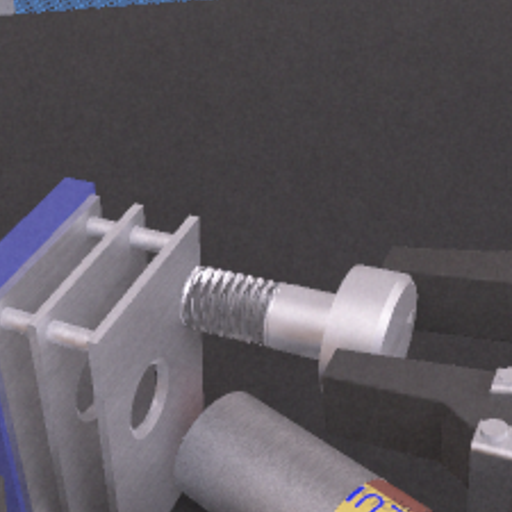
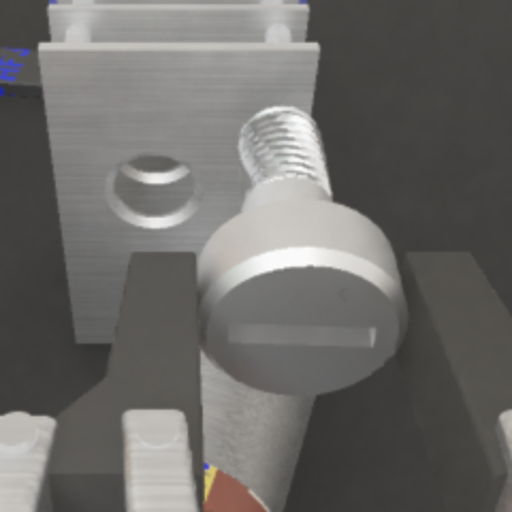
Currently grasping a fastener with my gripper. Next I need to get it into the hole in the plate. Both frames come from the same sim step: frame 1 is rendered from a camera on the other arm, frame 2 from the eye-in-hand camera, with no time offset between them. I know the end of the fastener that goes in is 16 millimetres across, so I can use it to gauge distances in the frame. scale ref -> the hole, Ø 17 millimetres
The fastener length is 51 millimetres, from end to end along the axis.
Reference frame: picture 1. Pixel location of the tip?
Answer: (193, 296)

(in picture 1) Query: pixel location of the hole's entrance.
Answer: (150, 398)

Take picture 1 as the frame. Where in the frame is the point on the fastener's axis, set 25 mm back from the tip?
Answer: (288, 318)

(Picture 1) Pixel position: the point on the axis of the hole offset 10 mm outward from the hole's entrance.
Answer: (187, 410)

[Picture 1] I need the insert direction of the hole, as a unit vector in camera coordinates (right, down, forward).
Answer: [-0.88, -0.28, 0.39]

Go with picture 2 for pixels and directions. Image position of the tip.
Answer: (279, 139)

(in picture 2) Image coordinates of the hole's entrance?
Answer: (154, 191)

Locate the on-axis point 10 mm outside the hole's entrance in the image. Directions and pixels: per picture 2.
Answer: (153, 224)

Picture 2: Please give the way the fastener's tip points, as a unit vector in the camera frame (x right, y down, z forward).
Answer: [0.04, -0.62, 0.78]

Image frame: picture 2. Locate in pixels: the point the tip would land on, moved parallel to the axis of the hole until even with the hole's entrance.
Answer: (278, 137)

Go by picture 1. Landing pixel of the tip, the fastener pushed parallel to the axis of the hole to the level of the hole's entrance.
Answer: (191, 295)

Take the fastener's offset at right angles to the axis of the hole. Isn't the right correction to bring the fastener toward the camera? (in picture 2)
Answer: No

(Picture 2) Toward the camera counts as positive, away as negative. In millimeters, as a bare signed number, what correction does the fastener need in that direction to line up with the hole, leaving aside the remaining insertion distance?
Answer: -12

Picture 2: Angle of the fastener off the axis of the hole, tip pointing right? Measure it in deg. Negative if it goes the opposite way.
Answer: 2

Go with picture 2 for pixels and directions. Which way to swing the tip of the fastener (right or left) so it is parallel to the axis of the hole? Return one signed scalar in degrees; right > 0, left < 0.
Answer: -2

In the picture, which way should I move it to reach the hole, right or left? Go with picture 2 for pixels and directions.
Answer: left

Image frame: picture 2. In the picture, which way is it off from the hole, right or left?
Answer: right

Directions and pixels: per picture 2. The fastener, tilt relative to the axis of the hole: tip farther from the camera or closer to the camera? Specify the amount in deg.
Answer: 3° farther

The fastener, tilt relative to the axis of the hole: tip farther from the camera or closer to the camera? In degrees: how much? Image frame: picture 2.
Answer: 3° farther

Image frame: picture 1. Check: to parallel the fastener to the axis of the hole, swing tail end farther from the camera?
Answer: Yes

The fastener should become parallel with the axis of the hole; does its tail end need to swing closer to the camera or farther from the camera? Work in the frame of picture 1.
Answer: Farther

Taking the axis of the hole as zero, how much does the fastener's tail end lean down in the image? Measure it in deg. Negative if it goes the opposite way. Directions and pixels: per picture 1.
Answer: -1

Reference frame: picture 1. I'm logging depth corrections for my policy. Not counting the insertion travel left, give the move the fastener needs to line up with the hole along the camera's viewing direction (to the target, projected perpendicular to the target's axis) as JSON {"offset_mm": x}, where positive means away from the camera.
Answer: {"offset_mm": -8}

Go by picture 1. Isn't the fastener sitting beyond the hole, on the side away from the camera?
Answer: Yes
